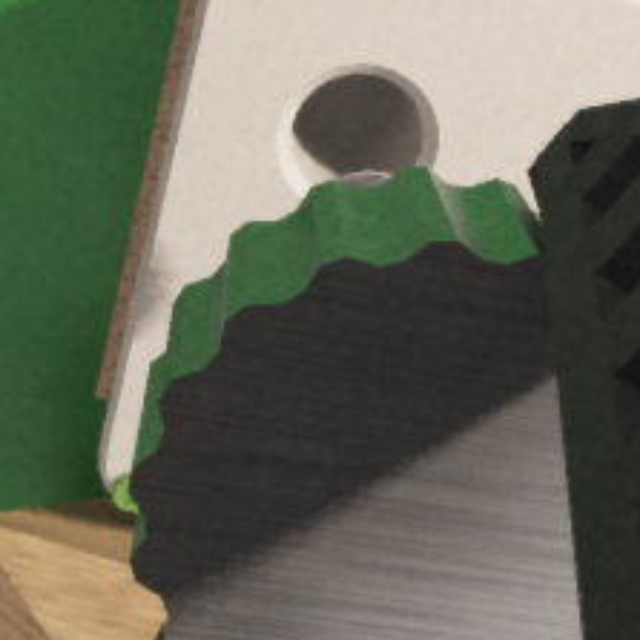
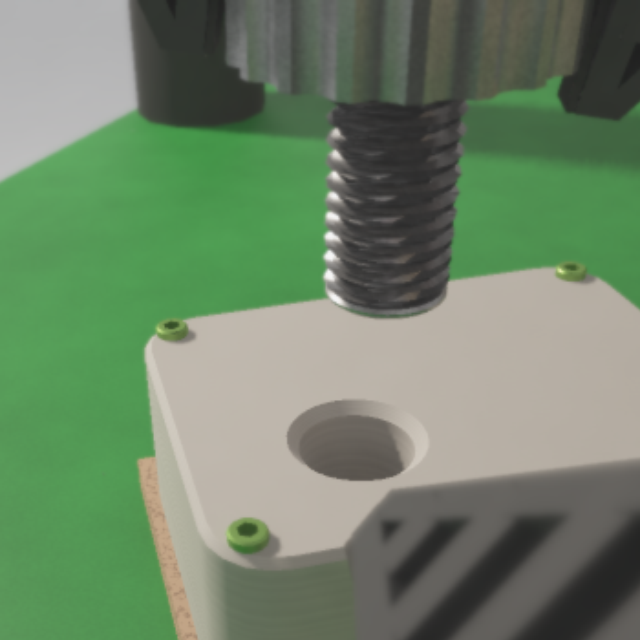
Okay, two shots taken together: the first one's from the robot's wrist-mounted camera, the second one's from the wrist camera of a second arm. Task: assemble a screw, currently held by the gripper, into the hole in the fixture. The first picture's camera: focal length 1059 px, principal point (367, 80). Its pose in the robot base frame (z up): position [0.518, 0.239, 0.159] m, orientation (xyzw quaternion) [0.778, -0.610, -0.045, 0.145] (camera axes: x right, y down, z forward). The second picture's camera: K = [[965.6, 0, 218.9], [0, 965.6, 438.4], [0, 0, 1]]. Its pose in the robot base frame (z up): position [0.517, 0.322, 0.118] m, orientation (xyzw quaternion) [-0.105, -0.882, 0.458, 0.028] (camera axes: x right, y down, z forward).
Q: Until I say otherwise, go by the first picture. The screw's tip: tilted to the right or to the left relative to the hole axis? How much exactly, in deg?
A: 0 degrees
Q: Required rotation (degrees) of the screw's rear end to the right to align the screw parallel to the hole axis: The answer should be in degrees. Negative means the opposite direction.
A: 0
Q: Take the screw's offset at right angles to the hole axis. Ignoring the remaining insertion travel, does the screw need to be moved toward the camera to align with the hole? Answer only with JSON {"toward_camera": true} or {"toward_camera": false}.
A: {"toward_camera": true}
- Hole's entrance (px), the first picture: (358, 142)
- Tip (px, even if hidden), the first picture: (365, 240)
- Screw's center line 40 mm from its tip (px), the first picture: (425, 497)
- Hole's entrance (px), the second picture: (357, 437)
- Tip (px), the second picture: (385, 291)
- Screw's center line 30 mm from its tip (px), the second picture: (401, 45)
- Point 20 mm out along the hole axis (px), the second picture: (362, 312)
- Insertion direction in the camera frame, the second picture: [0.05, 0.81, 0.58]
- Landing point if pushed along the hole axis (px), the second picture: (376, 438)
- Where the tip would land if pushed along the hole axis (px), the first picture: (346, 160)
